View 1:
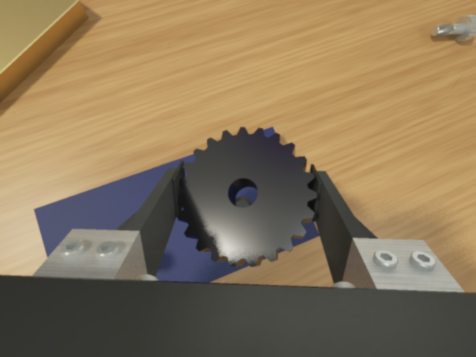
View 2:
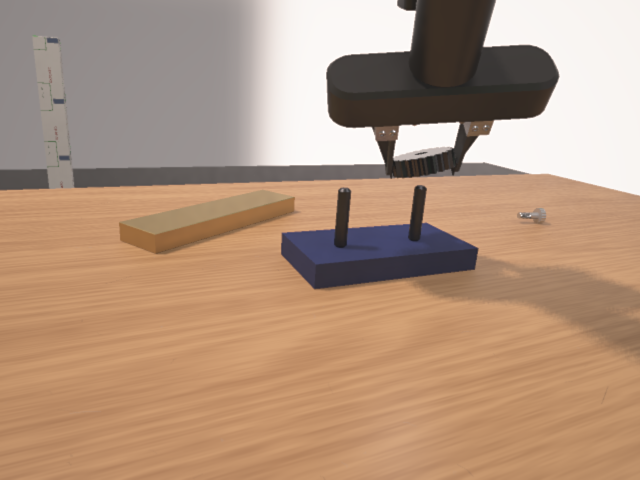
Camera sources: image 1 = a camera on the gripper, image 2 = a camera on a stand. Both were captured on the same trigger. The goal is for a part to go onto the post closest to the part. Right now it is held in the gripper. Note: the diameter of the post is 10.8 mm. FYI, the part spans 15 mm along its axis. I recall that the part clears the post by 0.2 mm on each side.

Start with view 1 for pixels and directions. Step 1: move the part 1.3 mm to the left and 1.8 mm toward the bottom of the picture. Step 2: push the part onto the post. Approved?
Not yet. Swing the part's rear end 15.9° to the right and 3.5° toward the bottom of the picture, pivoting on its leading end. Then make that move, and push it straight on.
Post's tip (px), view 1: (242, 207)
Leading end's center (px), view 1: (248, 200)
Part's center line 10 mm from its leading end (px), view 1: (244, 195)
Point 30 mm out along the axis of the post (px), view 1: (251, 199)
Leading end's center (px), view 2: (423, 170)
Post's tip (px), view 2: (420, 185)
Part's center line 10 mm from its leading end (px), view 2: (422, 159)
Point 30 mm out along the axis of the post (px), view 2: (425, 150)
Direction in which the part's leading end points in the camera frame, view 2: [0.21, 0.94, 0.26]
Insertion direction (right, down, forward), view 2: [-0.07, 0.95, 0.31]
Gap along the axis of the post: 12.9 mm
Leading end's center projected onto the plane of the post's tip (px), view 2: (421, 185)
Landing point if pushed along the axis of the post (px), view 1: (244, 203)
